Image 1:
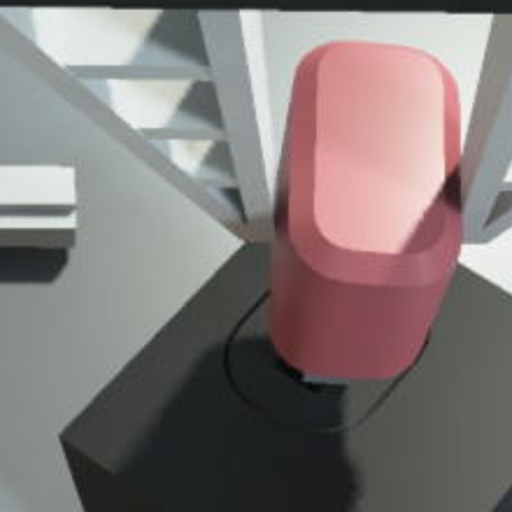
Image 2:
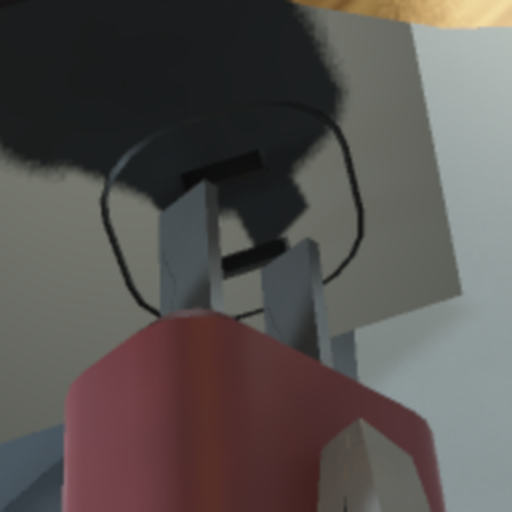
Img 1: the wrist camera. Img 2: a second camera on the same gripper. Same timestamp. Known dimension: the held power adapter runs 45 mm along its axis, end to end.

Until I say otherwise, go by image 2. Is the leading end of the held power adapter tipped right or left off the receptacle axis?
Right
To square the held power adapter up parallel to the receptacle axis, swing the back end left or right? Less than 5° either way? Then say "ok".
Right
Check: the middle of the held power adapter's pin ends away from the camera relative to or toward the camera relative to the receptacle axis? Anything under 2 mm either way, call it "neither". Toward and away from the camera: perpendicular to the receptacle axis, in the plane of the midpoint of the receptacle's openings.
neither
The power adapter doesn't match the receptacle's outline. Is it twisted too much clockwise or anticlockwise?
anticlockwise
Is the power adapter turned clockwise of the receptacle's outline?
No.
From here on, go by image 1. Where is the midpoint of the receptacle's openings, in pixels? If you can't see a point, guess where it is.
(327, 340)
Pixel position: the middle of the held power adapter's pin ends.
(326, 337)
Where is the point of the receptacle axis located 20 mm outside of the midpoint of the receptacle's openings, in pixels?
(327, 253)
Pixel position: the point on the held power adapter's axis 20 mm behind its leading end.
(347, 263)
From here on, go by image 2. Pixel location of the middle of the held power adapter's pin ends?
(238, 226)
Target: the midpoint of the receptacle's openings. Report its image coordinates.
(236, 217)
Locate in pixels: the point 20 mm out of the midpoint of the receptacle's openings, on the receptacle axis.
(289, 405)
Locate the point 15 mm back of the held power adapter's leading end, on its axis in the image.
(249, 371)
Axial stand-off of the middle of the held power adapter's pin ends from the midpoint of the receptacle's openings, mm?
1.2 mm
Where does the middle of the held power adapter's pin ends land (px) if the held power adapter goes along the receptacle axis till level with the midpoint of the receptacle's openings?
(236, 216)
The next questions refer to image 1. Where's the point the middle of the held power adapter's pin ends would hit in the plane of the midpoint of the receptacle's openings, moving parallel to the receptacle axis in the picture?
(326, 341)
